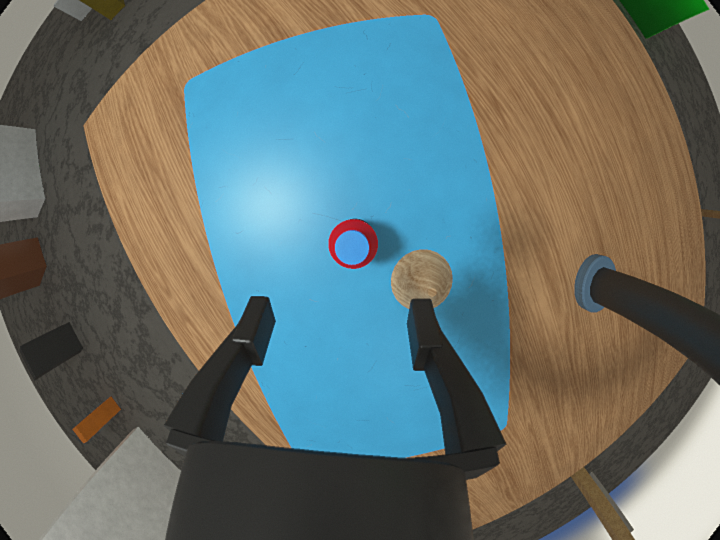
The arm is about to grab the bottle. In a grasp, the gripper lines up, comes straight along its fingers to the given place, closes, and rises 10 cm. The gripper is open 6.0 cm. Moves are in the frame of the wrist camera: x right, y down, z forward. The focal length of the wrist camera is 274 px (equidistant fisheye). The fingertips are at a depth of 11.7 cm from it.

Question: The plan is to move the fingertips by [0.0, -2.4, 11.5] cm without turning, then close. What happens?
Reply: It slips out as the fingers close.
